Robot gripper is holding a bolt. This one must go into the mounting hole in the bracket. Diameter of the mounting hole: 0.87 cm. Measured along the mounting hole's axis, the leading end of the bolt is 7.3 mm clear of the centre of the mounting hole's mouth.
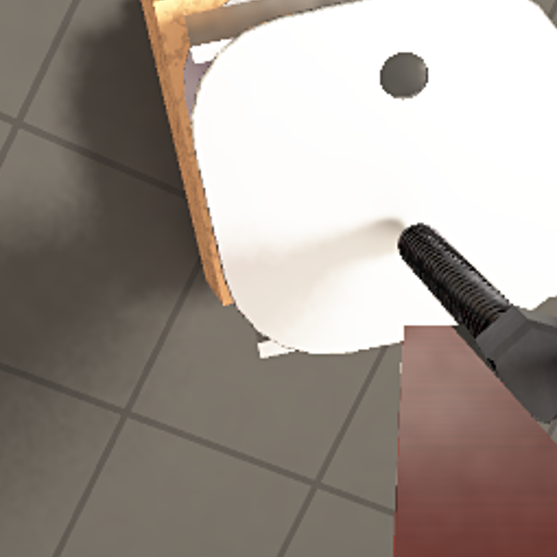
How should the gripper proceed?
Tilt the bolt's back end 2 degrees left and 4 degrees down in the image, pivoting on its leading end. Shift the bolt 2.3 mm left and 28.2 mm up in the image. Then guide it straight in.

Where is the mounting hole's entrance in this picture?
[404, 75]

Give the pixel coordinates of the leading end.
[419, 244]

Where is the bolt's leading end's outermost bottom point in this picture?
[418, 265]

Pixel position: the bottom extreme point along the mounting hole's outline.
[402, 99]

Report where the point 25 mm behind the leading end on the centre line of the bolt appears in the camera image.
[466, 294]

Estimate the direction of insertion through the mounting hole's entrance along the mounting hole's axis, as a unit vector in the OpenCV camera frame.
[0.00, -0.19, 0.98]

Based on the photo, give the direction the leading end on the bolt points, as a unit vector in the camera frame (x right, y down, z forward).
[-0.04, -0.12, 0.99]

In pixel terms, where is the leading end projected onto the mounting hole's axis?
[414, 85]

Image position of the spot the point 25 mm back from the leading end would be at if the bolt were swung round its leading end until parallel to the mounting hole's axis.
[459, 305]

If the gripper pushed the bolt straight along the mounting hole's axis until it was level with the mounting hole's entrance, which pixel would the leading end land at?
[409, 228]
